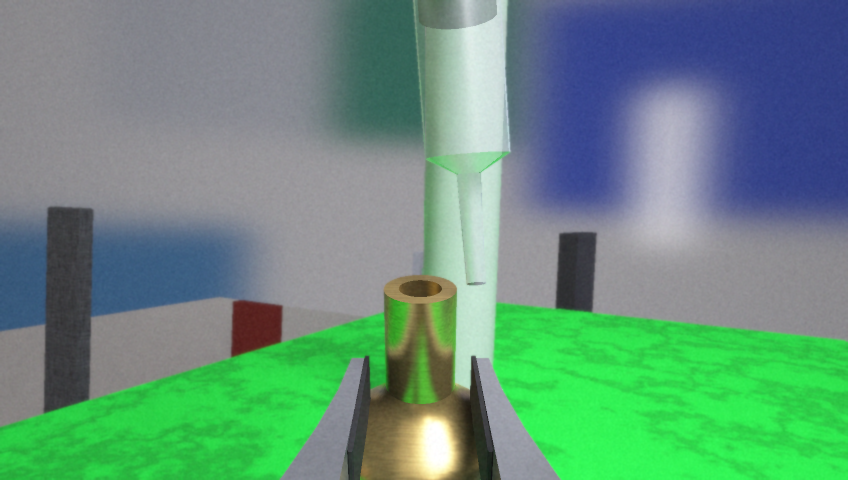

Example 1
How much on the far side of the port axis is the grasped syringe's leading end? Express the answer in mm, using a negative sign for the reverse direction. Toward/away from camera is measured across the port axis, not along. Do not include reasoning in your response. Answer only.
-4.6

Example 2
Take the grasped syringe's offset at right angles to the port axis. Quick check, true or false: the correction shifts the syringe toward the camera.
False

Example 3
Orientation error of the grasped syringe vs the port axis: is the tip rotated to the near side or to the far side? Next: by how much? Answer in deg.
12 deg to the near side

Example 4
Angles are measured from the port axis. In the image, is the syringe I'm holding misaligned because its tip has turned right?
Yes

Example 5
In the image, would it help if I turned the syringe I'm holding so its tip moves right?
No

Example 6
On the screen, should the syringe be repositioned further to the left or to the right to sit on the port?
It should be repositioned further to the left.

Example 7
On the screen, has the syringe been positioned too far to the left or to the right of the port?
It has been positioned too far to the right.

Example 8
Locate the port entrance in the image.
(420, 288)

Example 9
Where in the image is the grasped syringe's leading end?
(476, 283)

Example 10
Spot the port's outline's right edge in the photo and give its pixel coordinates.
(442, 288)

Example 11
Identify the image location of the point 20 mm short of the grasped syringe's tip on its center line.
(468, 167)

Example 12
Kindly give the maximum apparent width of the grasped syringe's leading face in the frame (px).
19

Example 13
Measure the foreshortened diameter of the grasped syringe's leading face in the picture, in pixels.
3

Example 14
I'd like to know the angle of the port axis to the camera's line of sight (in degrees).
67

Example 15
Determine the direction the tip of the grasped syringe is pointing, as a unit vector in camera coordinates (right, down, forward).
[0.08, 0.99, 0.08]

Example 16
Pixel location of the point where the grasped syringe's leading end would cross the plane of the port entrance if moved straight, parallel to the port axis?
(475, 299)

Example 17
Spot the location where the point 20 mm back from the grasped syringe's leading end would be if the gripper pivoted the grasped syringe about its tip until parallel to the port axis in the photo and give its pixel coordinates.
(480, 169)
